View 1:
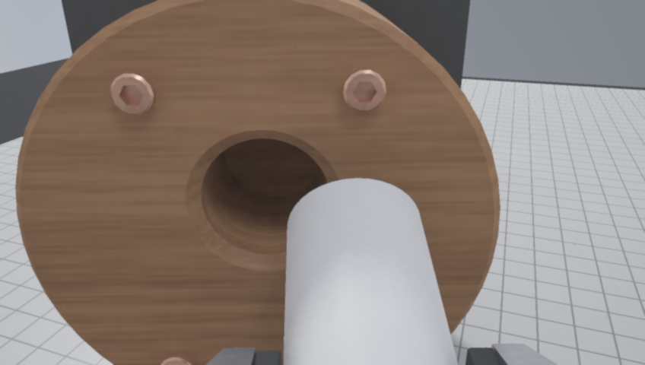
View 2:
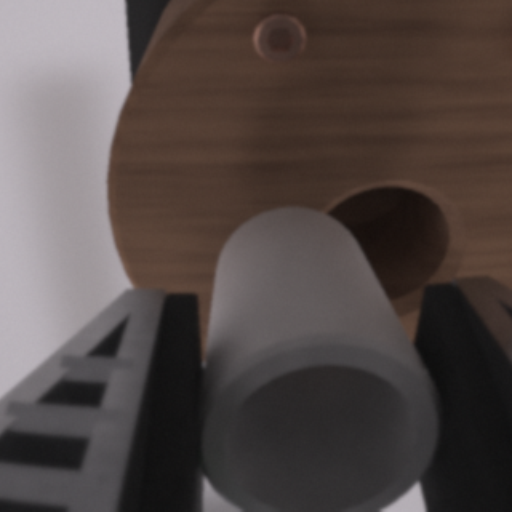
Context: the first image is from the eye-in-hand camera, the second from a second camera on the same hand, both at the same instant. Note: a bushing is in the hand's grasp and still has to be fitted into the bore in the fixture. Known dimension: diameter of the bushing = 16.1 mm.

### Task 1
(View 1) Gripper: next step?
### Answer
Tilt the bushing's rear end 16.7° toward the viewer, pivoting on its tip. Move the bushing 0.0112 m to the left and 0.0007 m toward the viewer. Then push it straight in.

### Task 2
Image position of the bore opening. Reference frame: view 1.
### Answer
(264, 205)

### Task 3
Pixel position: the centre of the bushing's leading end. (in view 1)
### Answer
(353, 228)

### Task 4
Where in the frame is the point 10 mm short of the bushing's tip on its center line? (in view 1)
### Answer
(361, 296)

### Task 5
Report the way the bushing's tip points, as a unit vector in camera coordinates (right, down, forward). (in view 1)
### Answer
[-0.02, -0.65, 0.76]

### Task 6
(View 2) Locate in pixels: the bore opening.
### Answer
(383, 256)

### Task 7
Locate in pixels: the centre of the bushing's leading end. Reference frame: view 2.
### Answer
(291, 278)

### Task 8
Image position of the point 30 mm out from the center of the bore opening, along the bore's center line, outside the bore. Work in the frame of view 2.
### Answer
(449, 463)

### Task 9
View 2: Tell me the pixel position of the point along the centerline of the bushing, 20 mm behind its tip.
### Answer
(307, 367)

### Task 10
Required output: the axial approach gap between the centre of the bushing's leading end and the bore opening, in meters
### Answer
0.0048 m

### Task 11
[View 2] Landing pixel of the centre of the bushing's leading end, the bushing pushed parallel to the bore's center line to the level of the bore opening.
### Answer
(288, 253)

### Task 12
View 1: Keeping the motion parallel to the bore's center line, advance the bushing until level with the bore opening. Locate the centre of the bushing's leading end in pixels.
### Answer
(350, 210)
